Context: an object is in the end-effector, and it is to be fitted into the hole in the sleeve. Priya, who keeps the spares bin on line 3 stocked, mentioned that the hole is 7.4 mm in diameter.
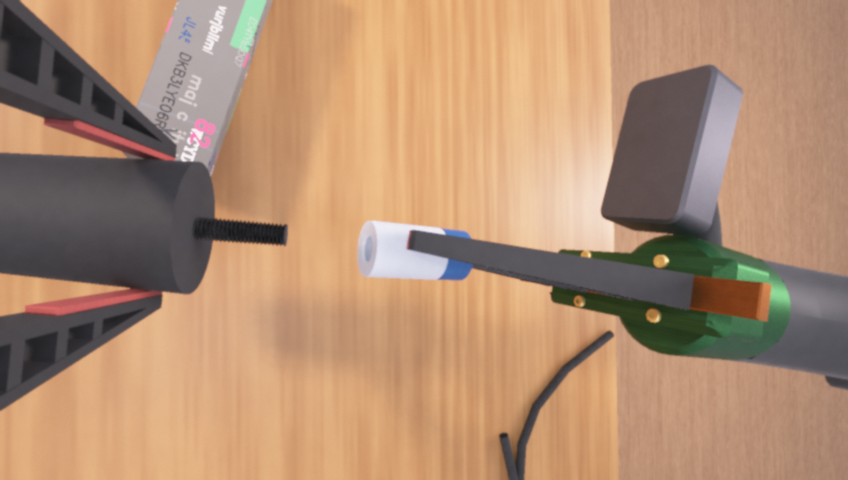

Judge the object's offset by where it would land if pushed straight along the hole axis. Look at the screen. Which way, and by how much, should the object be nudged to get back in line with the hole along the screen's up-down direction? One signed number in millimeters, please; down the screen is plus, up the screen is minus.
+1.9 mm

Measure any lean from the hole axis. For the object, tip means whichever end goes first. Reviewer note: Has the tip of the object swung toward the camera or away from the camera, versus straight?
The tip has swung 15° toward the camera.

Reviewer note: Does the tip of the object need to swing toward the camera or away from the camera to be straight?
The tip needs to swing 15° away from the camera.
